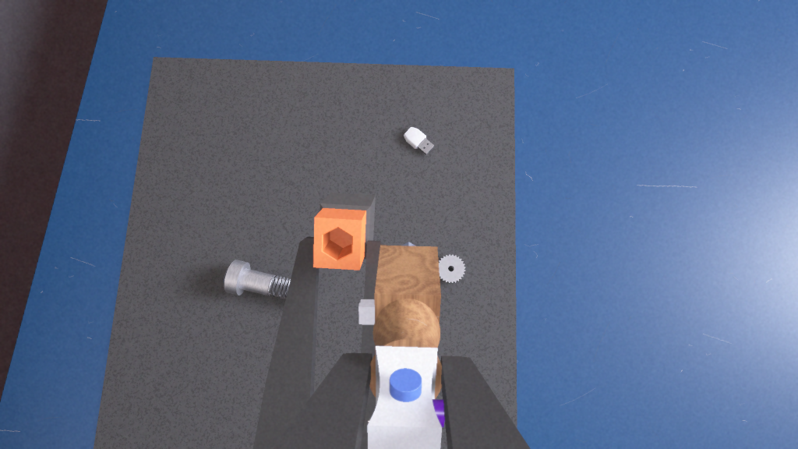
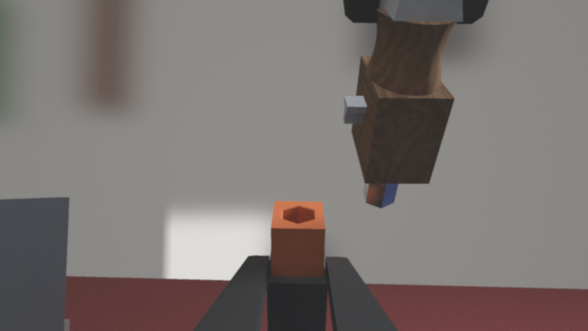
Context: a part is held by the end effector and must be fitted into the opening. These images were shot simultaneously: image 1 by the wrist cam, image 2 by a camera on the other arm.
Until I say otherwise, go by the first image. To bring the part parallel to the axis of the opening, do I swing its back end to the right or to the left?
Left

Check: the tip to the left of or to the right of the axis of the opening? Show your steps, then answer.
Tip at (408, 254), opening at (337, 244)
Gap along the axis ≈ 6.6 mm
Pushed straight in, it lands at (408, 249)
Its miss has a component of 70.0 px to the right
Scale that way ≈ 2.74 px/mm
Offset = 70.0 / 2.74 = 25.5 mm
=> Right

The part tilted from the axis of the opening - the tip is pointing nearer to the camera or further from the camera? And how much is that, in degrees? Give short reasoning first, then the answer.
Tip at (408, 254)
50 mm back along its center line: (406, 352)
If it were straight, that would be at (406, 308)
The difference has a component of 45.9 px further from the camera
At about 3.59 px/mm, that's 45.9 / 3.59 = 12.8 mm
Its back end leans asin(12.8 / 50) = 15° that way, so its tip points nearer to the camera
=> 15° nearer
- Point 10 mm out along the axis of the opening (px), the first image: (333, 251)
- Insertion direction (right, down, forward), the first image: [0.03, -0.22, 0.98]
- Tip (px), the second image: (378, 197)
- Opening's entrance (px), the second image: (298, 214)
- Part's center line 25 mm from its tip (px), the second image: (391, 132)
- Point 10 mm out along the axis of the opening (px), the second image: (298, 186)
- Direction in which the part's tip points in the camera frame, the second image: [-0.02, 0.80, 0.60]
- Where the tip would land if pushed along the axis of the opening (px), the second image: (376, 215)
